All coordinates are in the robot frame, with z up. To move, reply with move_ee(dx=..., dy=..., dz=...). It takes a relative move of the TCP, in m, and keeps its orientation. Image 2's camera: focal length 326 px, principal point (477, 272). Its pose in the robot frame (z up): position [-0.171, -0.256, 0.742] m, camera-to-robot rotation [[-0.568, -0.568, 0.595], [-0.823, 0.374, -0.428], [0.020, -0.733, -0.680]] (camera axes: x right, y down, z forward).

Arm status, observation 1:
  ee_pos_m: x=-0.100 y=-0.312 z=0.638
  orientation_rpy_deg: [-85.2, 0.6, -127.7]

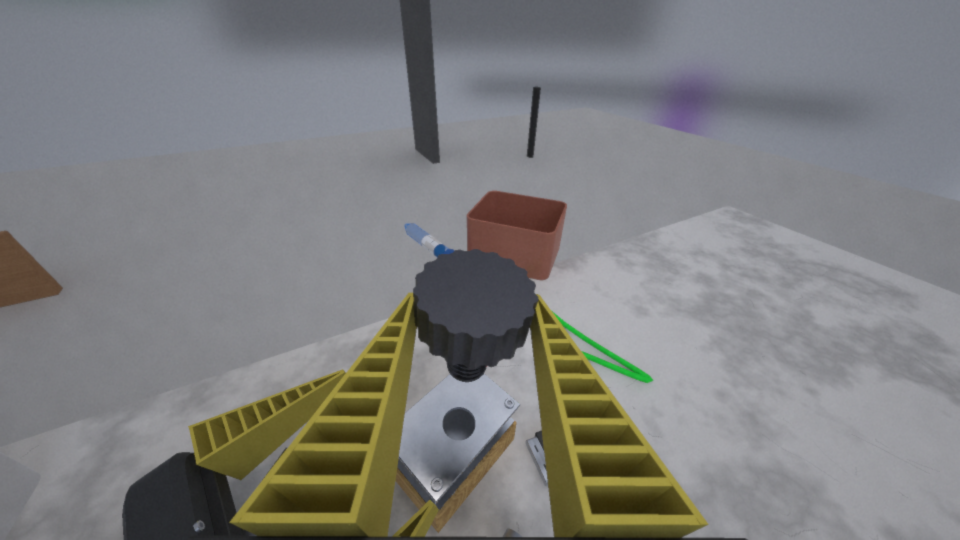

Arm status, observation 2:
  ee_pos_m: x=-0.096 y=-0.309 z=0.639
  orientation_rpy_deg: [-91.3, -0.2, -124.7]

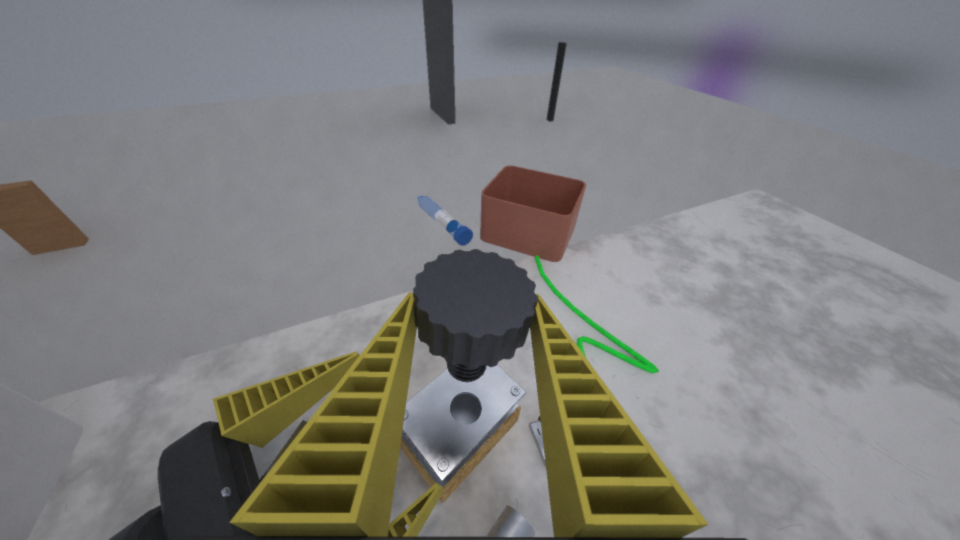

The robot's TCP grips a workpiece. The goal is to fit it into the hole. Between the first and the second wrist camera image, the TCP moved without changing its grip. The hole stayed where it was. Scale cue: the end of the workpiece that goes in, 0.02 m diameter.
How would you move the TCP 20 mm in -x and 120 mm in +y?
move_ee(dx=-0.020, dy=0.120, dz=0.000)
